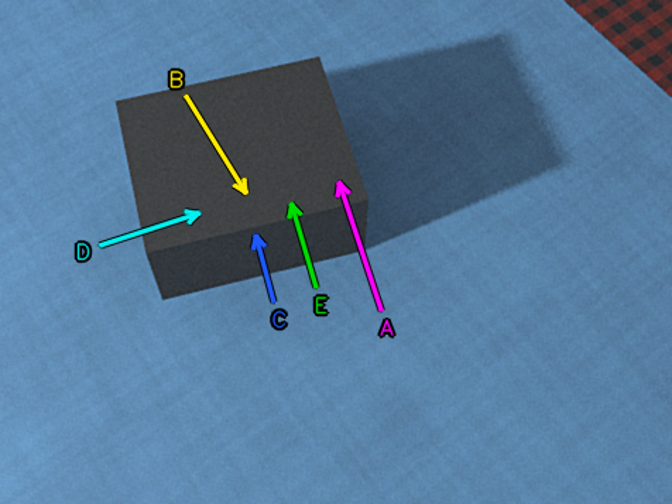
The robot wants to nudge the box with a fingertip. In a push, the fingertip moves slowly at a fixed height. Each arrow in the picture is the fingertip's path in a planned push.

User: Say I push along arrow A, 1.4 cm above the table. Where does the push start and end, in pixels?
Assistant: From (381, 309) to (339, 183)

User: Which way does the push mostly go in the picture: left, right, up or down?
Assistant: up

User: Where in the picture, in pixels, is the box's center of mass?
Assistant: (241, 177)

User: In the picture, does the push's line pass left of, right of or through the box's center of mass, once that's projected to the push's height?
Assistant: Right of it

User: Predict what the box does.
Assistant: It slides, and turns counterclockwise by about 30° (seen from above).
